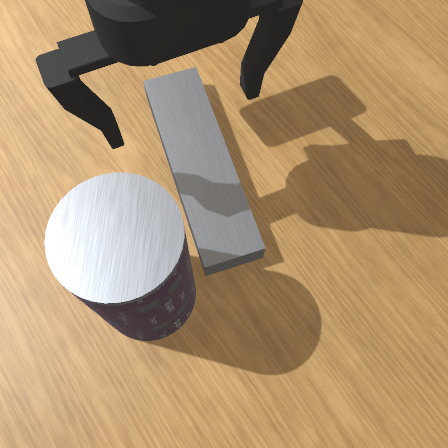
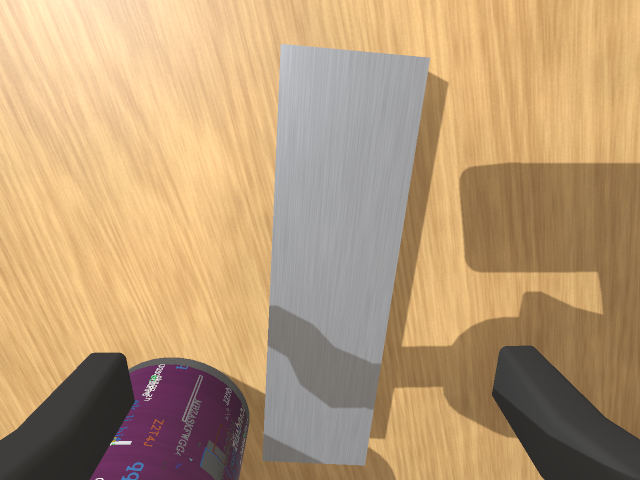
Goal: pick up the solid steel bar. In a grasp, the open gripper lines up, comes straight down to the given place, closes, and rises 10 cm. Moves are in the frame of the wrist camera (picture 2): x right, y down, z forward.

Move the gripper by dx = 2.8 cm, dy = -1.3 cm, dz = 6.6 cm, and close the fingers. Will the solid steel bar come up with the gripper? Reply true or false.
false
